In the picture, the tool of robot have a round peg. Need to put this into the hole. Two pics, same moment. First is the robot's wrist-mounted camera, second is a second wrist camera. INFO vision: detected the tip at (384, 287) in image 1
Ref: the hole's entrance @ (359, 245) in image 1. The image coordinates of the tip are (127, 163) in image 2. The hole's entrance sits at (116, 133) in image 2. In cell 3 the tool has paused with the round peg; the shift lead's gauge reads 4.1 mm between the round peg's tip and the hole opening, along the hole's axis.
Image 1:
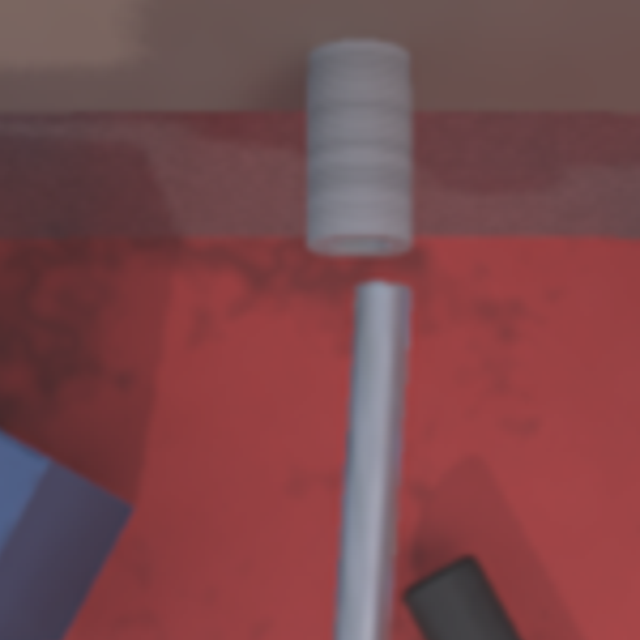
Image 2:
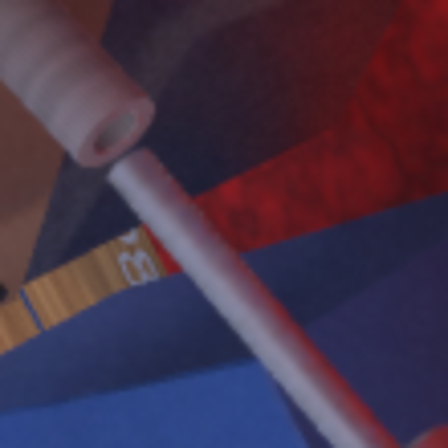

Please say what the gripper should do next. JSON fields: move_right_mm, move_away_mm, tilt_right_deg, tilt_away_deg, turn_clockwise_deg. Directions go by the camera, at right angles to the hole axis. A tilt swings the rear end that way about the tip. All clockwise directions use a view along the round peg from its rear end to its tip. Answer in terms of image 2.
{"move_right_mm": 1.1, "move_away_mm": 3.2, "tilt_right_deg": 2, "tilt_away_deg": -3, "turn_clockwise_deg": 0}
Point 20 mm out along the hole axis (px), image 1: (360, 486)
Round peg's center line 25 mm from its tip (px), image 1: (364, 596)
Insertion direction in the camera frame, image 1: [0.00, -0.98, 0.21]
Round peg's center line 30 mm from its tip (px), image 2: (344, 419)
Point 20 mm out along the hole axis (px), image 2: (262, 291)
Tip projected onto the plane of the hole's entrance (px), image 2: (97, 130)
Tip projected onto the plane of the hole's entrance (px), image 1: (383, 238)
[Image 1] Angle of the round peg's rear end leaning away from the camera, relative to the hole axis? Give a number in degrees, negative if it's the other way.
0
